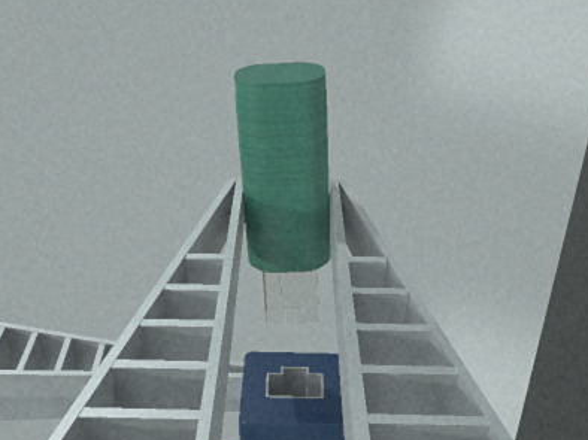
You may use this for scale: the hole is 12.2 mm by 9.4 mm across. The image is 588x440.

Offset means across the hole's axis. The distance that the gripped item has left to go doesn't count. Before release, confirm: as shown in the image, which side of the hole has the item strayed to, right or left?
Left
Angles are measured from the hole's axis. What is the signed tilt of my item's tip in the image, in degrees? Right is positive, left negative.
4°
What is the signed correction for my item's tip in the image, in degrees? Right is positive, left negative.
-4°
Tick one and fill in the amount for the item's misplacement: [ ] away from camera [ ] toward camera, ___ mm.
Away from camera, 4 mm
